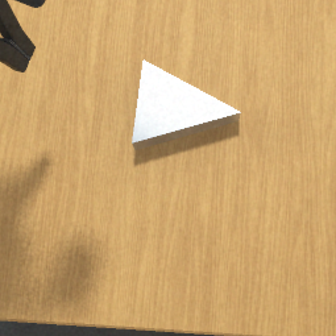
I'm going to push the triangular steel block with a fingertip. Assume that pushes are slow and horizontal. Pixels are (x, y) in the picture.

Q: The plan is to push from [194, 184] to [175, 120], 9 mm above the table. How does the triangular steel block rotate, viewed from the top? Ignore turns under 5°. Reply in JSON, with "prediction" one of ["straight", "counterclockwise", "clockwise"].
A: {"prediction": "straight"}
